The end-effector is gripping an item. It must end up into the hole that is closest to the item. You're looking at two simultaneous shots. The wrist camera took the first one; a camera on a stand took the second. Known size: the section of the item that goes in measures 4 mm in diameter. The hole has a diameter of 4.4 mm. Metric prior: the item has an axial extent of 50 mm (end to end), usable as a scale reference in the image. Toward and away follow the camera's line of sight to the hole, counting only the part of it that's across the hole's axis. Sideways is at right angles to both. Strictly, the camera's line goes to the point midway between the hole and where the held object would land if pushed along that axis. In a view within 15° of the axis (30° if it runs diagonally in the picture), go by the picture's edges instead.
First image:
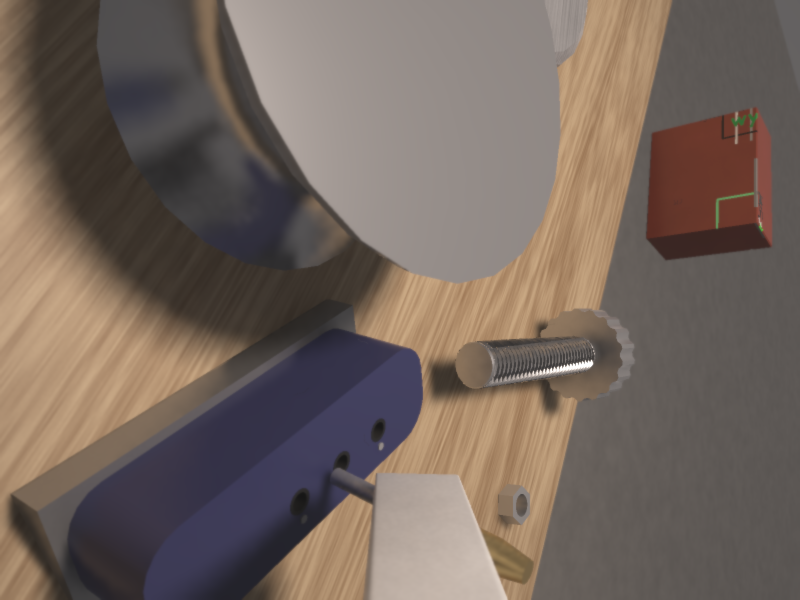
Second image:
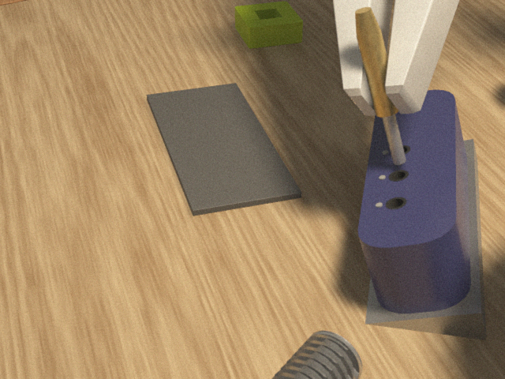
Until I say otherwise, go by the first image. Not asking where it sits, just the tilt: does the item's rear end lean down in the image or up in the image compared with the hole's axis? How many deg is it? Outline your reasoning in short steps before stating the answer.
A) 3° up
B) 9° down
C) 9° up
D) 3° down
Tip at x=333, y=475
50 mm back along its center line: x=526, y=571
If it were straight, that would be at x=533, y=561
The difference has a component of 12.0 px down in the image
At about 5.46 px/mm, that's 12.0 / 5.46 = 2.2 mm
Its rear end leans asin(2.2 / 50) = 3° that way, so its tip points up in the image
=> D

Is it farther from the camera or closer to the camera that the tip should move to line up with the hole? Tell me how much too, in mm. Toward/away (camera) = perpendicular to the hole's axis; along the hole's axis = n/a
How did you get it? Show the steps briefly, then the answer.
The first image: tip at x=333, y=475, hole at x=341, y=463
The second image: tip at x=400, y=163, hole at x=398, y=175
Let g be the gap along the axis, d the offset away from the first image's camera, and s the offset downward in the first image
s ≈ 3.1 mm
In the first image it looks -0.6 mm out along the axis: 0.84 g + 0.54 d - 0.01 s = -0.6
In the second image it looks 1.4 mm across the axis (right is positive): -0.86 d - 0.51 s = 1.4
Solving: g = 1.6 mm, d = -3.5 mm
=> farther, 3.5 mm

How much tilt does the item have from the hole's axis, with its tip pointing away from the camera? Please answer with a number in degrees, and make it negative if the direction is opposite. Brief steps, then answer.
Tip at x=333, y=475
50 mm back along its center line: x=526, y=571
If it were straight, that would be at x=533, y=561
The difference has a component of 2.5 px closer to the camera
At about 1.52 px/mm, that's 2.5 / 1.52 = 1.6 mm
Its rear end leans asin(1.6 / 50) = 2° that way, so its tip points farther from the camera
=> 2
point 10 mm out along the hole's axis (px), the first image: x=375, y=477
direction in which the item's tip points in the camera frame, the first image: [-0.79, -0.22, 0.58]
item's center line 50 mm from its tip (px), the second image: x=363, y=11
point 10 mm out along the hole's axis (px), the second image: x=391, y=148
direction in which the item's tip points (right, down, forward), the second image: [0.29, 0.85, 0.44]
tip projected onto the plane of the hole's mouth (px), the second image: x=401, y=167
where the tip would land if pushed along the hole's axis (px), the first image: x=329, y=473

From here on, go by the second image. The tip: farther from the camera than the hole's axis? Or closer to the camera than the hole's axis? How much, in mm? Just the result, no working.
farther, 4.5 mm

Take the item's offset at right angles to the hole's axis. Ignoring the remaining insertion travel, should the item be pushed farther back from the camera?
No.
